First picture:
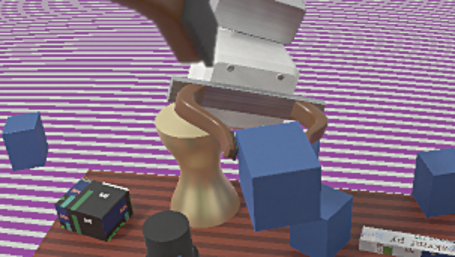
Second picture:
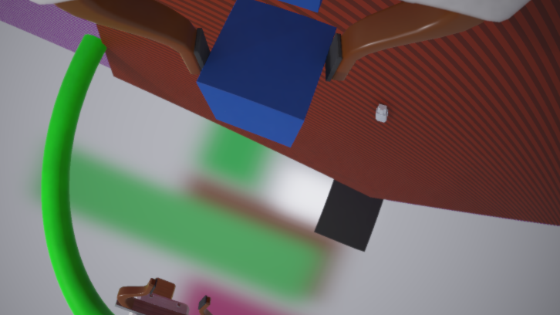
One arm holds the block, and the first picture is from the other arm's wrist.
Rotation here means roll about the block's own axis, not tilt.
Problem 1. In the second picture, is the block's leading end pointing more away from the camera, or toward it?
Away
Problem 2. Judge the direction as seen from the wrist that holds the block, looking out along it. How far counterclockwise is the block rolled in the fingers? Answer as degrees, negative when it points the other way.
-19
